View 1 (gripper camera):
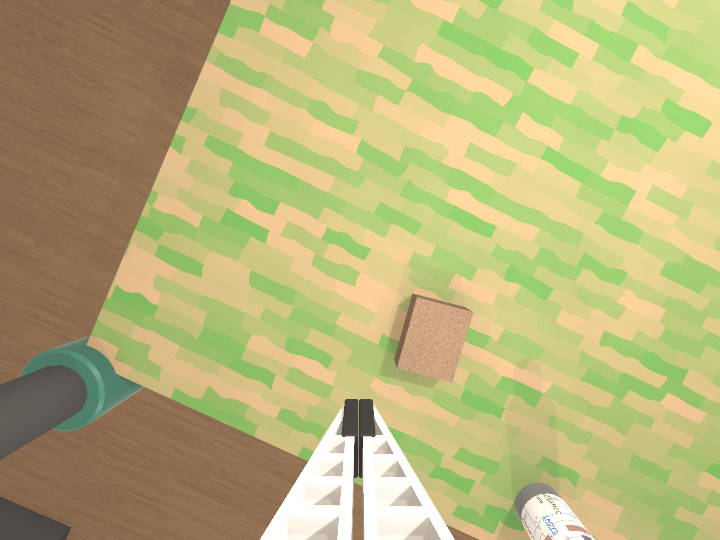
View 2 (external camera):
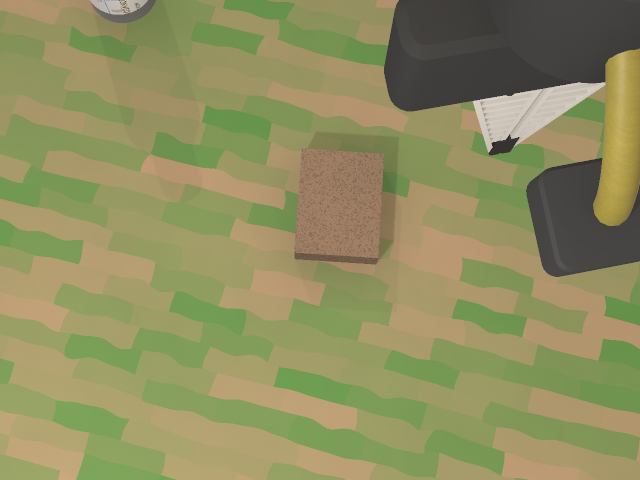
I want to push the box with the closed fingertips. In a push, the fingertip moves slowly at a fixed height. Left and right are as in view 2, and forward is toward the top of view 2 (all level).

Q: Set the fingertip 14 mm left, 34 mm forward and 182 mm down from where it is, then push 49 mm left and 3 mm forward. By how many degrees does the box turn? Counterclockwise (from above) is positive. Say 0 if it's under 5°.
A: 23
